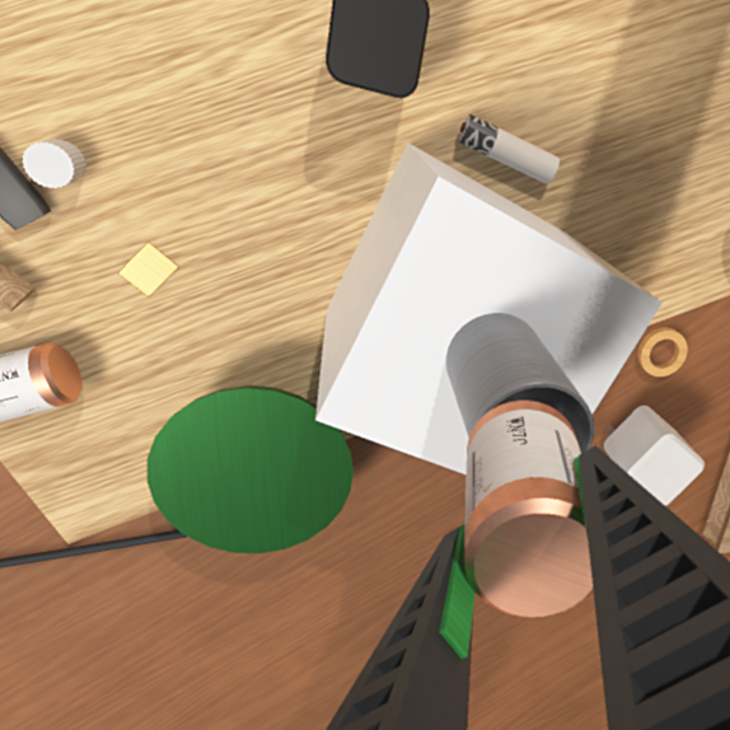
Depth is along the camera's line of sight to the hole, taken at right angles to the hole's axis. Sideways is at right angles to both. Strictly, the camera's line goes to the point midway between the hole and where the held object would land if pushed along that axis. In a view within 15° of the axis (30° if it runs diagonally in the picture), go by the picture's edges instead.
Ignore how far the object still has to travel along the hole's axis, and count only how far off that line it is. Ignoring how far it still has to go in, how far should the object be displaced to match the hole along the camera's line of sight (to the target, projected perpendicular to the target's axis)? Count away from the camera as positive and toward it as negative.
+3.5 mm

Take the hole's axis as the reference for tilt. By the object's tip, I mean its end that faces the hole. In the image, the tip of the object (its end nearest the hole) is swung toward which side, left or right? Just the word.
right

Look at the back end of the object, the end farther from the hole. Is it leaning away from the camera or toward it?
Toward it

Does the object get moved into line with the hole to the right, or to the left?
right

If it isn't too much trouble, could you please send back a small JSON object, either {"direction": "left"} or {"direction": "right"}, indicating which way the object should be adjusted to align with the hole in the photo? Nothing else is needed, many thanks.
{"direction": "right"}

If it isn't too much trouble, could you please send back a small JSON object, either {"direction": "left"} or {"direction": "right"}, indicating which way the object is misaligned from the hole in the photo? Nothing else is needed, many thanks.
{"direction": "left"}
